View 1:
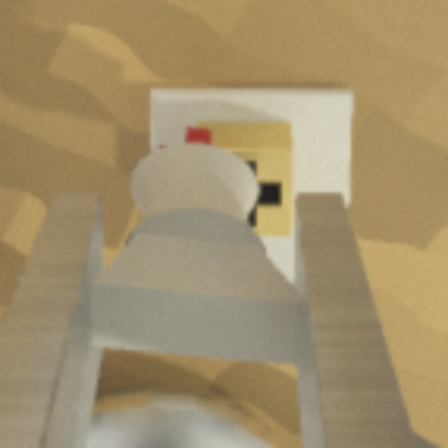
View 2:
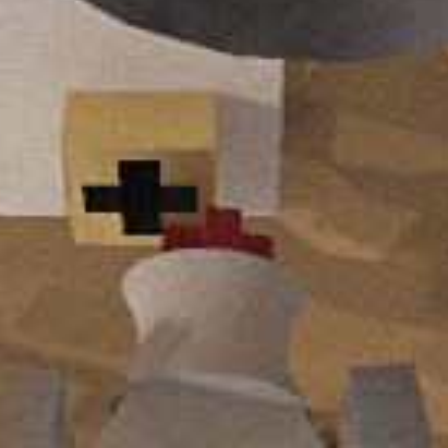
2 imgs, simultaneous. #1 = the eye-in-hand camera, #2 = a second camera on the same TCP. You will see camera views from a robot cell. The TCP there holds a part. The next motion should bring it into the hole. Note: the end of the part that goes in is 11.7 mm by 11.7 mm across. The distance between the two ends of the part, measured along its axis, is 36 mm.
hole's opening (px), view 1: (243, 194)
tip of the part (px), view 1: (193, 159)
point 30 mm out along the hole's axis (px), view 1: (247, 329)
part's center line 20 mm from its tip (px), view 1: (195, 239)
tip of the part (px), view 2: (216, 240)
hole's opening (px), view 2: (140, 199)
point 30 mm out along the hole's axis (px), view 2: (135, 432)
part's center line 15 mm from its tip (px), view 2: (213, 347)
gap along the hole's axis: 0.4 mm
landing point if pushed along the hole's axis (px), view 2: (216, 237)
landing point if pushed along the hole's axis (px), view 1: (193, 157)
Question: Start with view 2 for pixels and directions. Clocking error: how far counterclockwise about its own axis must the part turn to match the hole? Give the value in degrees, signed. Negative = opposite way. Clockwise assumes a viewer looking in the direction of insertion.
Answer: 9
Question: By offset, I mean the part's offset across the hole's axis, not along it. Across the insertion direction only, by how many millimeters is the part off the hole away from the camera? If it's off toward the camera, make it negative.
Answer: +6.3 mm
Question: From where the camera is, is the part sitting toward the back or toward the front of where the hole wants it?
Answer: back
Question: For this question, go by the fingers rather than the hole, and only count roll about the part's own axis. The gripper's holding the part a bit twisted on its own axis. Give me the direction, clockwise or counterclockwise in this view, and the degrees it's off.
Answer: Clockwise, 9°
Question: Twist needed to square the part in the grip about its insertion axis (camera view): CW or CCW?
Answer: CCW
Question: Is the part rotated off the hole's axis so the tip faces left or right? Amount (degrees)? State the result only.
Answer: 3 degrees right
